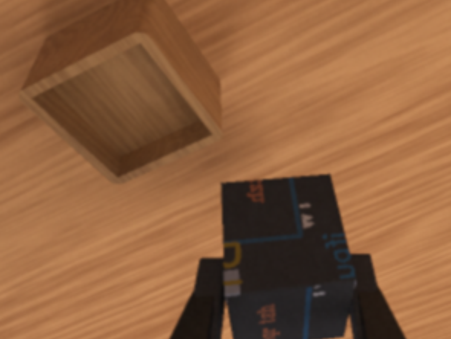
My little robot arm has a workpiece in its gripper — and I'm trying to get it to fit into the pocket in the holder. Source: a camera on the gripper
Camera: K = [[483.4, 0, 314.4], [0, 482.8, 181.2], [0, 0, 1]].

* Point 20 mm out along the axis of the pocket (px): [118, 167]
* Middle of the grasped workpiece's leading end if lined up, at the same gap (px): [123, 139]
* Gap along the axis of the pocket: 9 mm
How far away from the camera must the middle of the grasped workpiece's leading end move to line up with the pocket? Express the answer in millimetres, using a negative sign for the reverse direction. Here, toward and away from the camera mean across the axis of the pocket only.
-29
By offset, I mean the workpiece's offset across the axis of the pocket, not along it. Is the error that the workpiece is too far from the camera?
Yes
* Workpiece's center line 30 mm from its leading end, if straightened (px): [287, 292]
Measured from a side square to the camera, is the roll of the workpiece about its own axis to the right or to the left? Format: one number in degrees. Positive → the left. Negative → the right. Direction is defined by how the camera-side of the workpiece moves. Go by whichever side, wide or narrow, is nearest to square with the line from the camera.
-4
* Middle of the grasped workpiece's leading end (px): [276, 211]
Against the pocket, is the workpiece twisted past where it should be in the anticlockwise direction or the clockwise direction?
clockwise
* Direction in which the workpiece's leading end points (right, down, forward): [-0.16, -0.73, 0.66]
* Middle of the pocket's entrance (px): [127, 117]
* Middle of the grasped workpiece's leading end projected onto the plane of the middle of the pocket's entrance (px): [273, 190]
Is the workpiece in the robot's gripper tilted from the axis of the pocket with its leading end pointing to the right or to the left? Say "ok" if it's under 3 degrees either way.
ok
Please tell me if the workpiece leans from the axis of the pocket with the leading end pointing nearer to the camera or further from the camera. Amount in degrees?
Nearer, 3 degrees
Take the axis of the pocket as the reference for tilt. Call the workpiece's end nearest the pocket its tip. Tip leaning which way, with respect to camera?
Toward the camera.
